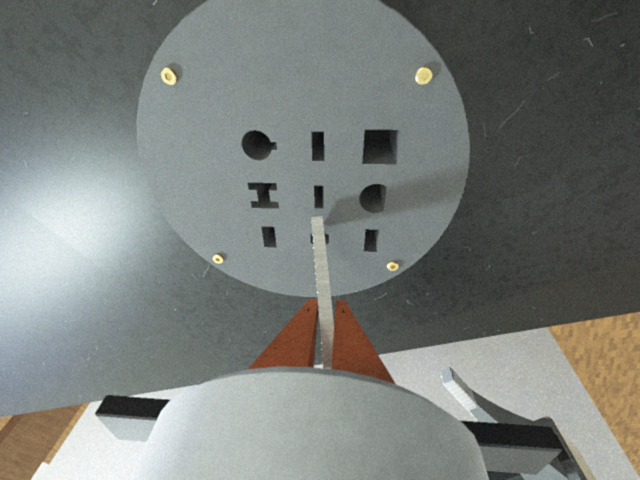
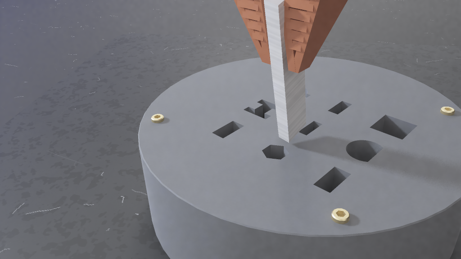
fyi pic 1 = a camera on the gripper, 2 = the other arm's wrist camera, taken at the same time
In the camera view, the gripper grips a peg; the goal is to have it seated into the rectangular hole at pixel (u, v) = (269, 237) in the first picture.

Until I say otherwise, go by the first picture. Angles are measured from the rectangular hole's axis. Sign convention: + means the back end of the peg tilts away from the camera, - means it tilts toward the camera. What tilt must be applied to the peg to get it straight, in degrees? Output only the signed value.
-17

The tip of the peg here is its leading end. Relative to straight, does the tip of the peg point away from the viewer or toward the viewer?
toward

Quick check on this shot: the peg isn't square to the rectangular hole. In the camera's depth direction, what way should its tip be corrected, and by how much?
Away from the camera, 17°

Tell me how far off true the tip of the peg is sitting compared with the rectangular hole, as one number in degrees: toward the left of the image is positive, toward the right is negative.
14°

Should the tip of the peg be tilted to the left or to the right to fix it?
The tip should be tilted to the right.

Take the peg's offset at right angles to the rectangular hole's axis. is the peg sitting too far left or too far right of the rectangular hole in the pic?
too far right

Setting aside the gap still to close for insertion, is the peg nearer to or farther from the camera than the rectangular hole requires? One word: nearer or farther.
nearer

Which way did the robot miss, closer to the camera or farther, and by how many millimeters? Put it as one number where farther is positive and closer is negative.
-18 mm
